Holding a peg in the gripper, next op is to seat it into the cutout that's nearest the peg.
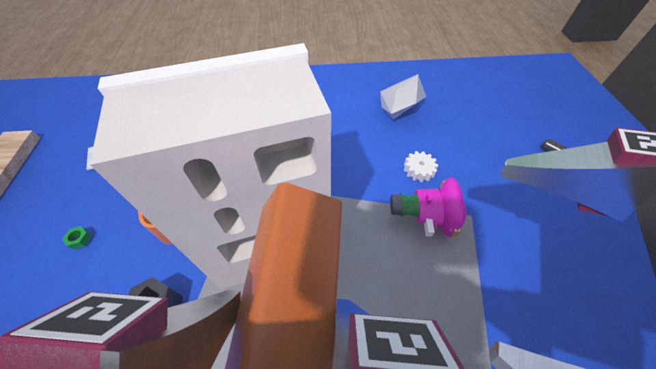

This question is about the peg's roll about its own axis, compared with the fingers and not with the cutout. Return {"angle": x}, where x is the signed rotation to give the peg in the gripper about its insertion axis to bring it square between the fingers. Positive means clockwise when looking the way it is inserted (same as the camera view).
{"angle": -27}
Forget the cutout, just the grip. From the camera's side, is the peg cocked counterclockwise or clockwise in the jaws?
clockwise
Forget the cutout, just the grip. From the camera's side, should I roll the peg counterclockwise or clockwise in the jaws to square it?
counterclockwise
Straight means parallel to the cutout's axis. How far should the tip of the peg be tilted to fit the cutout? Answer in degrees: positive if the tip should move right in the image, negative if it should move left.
-22°
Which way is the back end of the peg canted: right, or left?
It's canted left.
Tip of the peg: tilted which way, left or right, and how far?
22° to the right
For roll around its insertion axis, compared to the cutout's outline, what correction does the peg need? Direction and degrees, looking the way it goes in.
Counterclockwise 27°
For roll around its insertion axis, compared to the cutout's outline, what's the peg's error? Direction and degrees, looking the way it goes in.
Clockwise 27°
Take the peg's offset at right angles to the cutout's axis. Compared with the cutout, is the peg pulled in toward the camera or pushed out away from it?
Pulled in
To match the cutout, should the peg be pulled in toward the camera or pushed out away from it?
Pushed out
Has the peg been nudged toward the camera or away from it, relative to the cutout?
Toward it
